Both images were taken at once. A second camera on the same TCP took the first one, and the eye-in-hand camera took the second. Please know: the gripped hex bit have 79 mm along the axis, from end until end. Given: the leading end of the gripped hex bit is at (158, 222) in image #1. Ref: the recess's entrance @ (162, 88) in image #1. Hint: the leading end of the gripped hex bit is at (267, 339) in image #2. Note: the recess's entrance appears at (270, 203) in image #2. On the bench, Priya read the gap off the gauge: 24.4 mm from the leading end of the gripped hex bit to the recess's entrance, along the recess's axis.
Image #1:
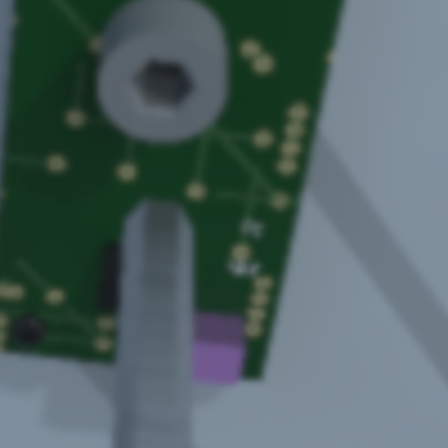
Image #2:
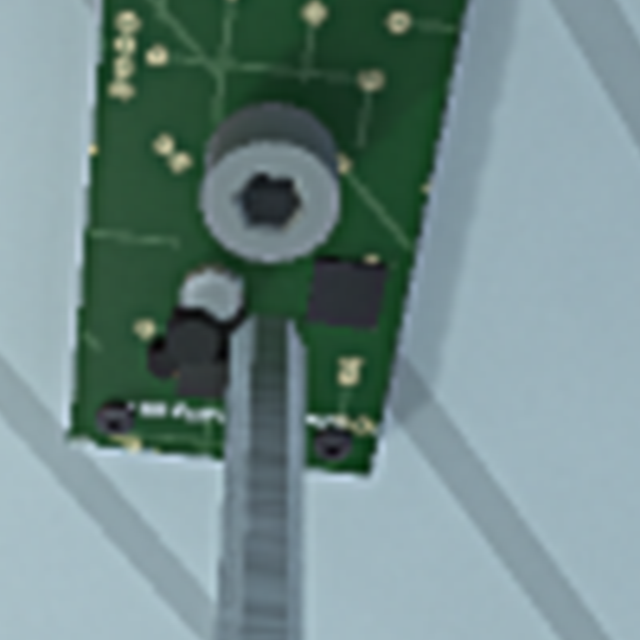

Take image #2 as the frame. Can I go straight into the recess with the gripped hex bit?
Yes. It's lined up and straight, so guide it straight in.
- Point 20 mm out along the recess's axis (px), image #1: (159, 195)
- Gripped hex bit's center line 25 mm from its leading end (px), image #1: (153, 402)
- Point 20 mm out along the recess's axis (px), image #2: (267, 312)
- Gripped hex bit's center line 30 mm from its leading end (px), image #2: (261, 568)
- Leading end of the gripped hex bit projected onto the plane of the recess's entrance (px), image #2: (270, 203)
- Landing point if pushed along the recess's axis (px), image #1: (162, 88)

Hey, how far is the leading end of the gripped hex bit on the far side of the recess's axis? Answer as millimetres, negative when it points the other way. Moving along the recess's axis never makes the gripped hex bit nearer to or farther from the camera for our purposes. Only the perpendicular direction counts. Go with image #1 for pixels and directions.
0.0
